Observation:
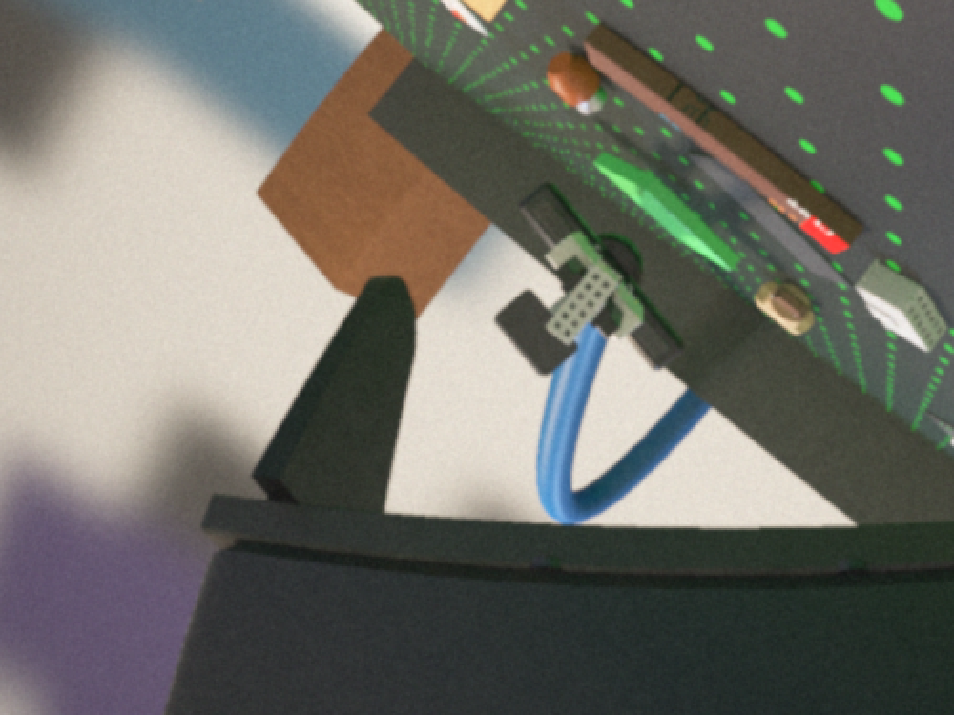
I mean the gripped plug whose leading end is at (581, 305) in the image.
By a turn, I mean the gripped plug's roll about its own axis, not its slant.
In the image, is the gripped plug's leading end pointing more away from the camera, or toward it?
Toward
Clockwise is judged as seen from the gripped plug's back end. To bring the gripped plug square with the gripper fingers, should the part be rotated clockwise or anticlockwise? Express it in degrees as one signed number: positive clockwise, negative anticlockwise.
-12
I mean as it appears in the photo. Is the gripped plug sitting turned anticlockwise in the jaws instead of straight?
Yes
